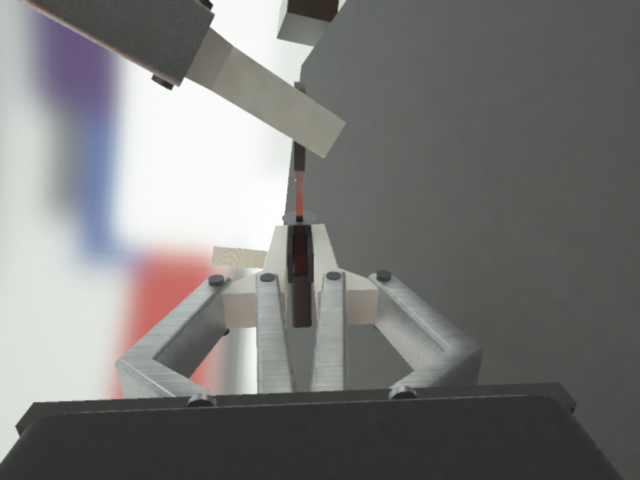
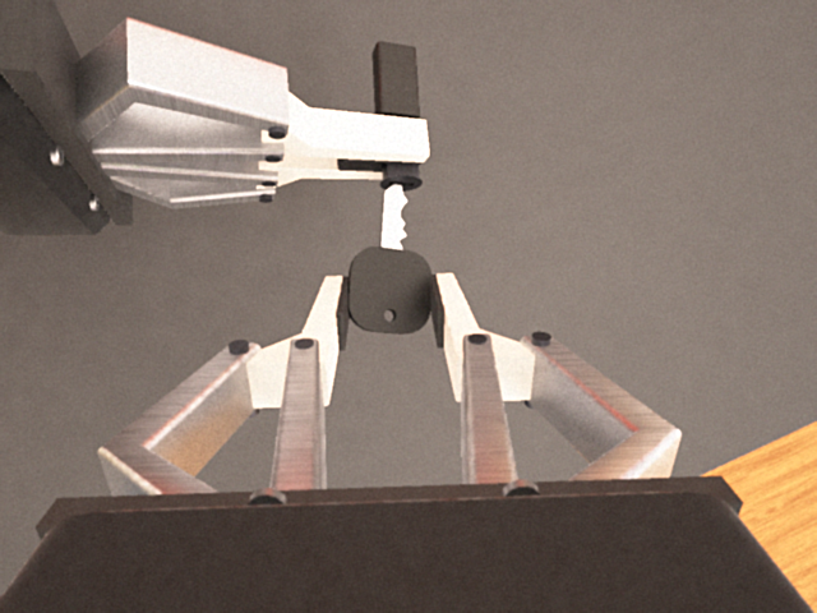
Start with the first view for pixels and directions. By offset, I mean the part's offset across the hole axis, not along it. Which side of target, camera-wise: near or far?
Near.
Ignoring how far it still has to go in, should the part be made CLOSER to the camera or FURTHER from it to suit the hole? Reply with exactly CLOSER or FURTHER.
FURTHER
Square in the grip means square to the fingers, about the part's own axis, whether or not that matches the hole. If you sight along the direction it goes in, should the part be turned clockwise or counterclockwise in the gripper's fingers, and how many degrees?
Counterclockwise, 17 degrees
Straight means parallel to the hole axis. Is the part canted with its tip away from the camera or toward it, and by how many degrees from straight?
Tip away from the camera, 6°
